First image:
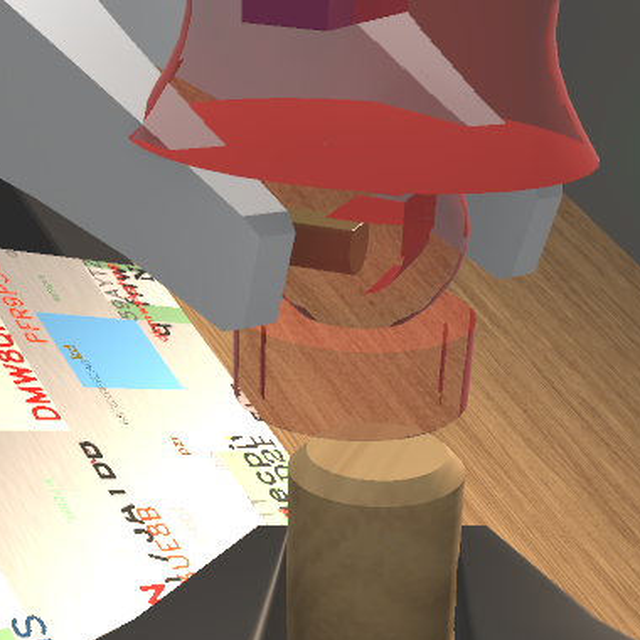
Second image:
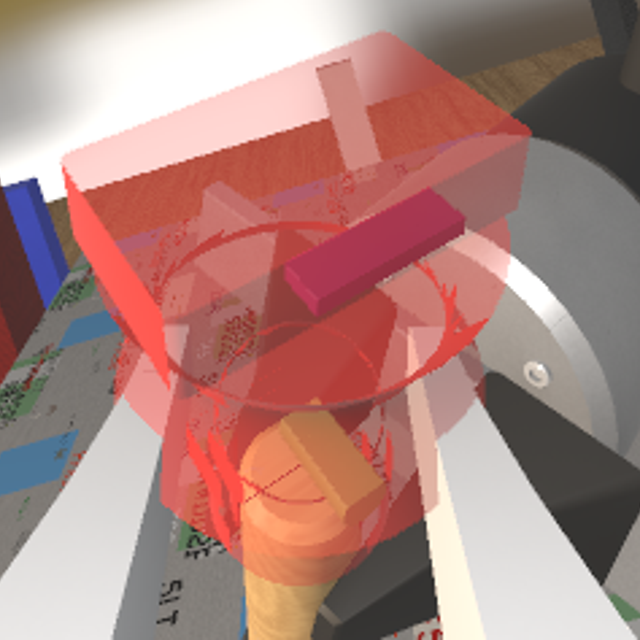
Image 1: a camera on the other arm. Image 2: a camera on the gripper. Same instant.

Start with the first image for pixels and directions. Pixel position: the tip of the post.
(377, 450)
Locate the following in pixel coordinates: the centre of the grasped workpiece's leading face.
(351, 392)
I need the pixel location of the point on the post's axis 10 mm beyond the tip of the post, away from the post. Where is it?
(381, 362)
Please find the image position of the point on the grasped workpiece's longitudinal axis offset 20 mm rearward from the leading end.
(361, 212)
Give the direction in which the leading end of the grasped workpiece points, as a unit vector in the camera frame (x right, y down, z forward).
[-0.07, 0.90, 0.43]
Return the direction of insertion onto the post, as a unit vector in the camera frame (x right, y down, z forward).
[-0.05, 0.91, 0.41]
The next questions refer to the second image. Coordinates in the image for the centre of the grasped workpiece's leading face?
(299, 489)
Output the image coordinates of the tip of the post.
(302, 470)
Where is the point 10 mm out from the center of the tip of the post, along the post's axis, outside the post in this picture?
(302, 432)
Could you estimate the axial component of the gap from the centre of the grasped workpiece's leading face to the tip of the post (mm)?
5 mm
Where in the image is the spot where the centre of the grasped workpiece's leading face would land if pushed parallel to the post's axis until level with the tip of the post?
(299, 507)
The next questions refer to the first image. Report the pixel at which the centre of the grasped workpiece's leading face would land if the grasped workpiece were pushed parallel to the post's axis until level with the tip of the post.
(349, 432)
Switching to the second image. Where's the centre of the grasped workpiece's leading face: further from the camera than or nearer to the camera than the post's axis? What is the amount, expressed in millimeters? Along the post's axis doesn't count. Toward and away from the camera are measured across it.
nearer, 5 mm
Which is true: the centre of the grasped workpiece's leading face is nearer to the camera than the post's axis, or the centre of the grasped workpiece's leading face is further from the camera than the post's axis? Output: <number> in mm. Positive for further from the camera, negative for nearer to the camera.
-5
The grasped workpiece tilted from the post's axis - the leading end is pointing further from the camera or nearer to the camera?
nearer
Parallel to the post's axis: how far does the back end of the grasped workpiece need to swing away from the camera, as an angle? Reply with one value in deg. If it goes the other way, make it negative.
-2
